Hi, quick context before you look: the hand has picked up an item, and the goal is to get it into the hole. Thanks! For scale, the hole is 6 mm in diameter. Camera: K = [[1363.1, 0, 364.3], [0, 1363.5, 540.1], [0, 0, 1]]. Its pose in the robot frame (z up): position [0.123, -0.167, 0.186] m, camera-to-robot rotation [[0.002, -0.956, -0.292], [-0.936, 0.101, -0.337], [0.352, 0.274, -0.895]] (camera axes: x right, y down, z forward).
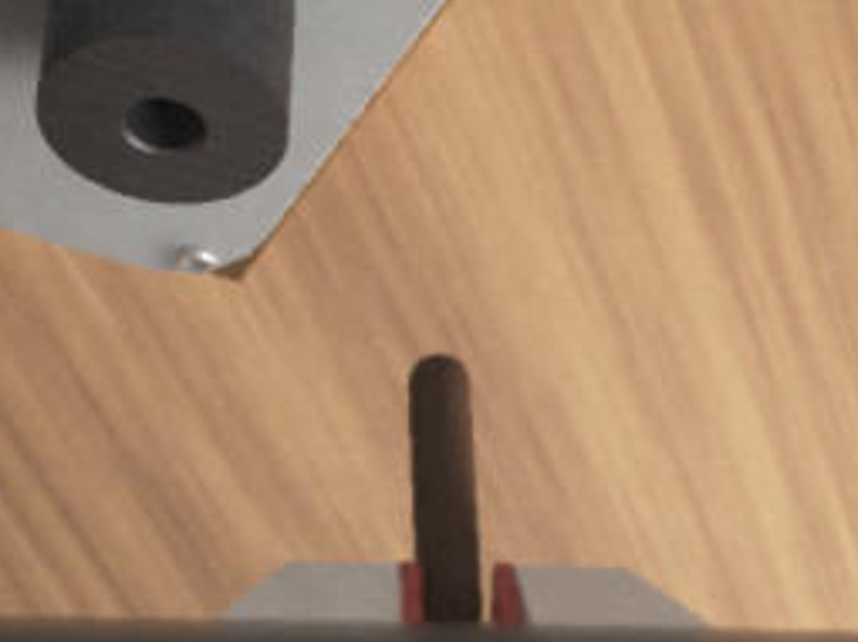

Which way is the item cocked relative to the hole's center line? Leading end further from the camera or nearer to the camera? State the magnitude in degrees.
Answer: 1 degree nearer

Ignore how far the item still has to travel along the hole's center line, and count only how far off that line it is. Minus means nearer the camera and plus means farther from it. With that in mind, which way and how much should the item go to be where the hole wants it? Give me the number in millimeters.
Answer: +5 mm

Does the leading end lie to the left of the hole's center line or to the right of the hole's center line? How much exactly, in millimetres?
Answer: 20 mm right

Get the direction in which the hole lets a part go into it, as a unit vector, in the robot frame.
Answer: [0.77, -0.24, -0.59]

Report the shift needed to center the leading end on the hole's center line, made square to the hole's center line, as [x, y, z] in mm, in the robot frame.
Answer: [-1.7, 18.4, -9.8]

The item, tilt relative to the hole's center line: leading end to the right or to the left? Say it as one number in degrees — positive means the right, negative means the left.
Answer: -2

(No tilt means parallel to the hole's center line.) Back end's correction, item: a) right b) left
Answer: b

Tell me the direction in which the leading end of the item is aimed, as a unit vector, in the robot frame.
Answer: [0.78, -0.20, -0.59]

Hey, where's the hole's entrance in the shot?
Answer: [163, 127]

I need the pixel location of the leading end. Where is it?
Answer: [437, 357]

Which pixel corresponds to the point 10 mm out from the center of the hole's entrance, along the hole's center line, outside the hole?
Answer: [152, 237]

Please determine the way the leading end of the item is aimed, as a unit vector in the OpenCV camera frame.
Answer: [-0.02, -0.93, 0.37]

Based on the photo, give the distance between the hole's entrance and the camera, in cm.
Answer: 10.9 cm

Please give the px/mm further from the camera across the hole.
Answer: 8.7

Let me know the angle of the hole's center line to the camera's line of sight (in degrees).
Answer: 51

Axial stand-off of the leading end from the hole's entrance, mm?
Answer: 22 mm

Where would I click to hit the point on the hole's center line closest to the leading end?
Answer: [139, 375]

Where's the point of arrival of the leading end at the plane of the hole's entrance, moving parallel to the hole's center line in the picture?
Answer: [437, 103]

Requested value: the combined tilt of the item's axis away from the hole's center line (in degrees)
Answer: 3
